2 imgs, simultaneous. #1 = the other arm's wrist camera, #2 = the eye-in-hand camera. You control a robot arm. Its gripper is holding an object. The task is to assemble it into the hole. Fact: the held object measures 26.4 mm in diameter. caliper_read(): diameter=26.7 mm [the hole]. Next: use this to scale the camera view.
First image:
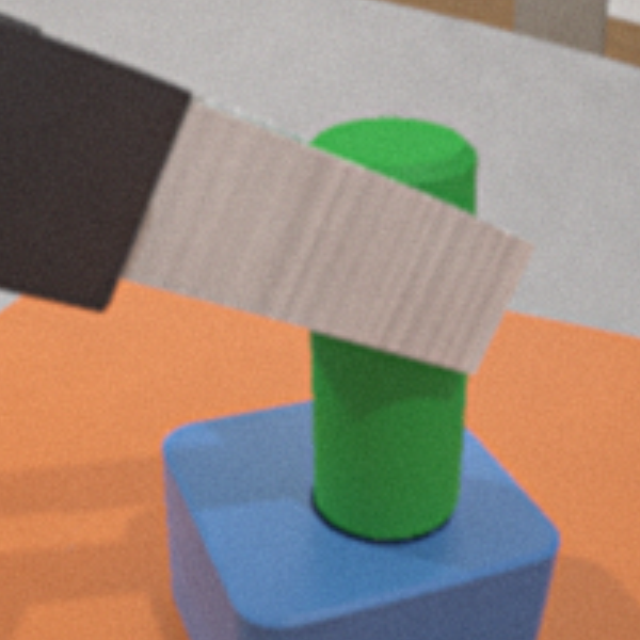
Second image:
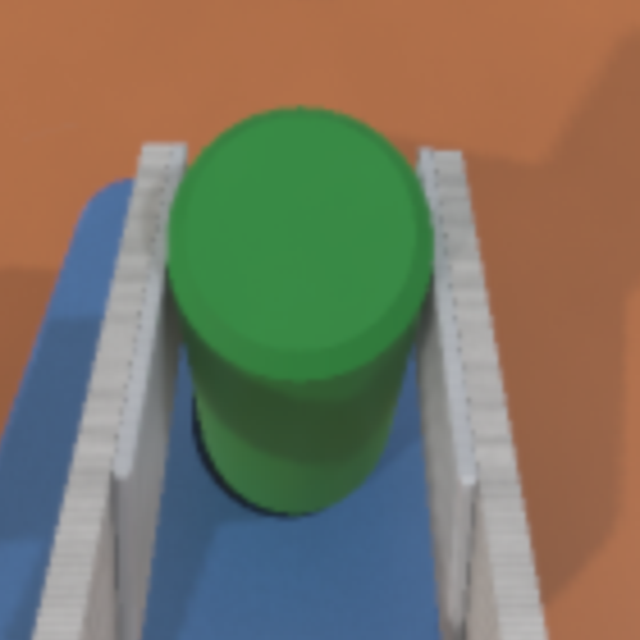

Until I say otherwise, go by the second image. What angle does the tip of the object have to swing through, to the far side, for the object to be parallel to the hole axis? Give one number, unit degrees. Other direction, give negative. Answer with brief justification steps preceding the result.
Tip at [296, 404]
50 mm back along its center line: [299, 284]
If it were straight, that would be at [300, 258]
The difference has a component of 26.4 px to the near side
At about 9.42 px/mm, that's 26.4 / 9.42 = 2.8 mm
Its top leans asin(2.8 / 50) = 3° that way, so its tip points to the far side
Answer: -3
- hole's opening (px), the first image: [382, 498]
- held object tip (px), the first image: [386, 498]
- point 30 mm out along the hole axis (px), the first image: [393, 354]
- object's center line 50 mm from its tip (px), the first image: [390, 245]
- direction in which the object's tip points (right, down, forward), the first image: [0.09, 0.83, 0.55]
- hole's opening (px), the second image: [287, 406]
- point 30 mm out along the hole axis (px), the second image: [288, 327]
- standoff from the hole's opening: 0.8 mm
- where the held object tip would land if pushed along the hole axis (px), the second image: [296, 406]
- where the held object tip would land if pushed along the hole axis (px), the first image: [386, 502]

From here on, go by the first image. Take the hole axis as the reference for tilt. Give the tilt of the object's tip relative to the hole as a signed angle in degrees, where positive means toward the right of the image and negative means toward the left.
+3°

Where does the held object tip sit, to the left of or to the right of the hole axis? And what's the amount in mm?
right, 0.8 mm
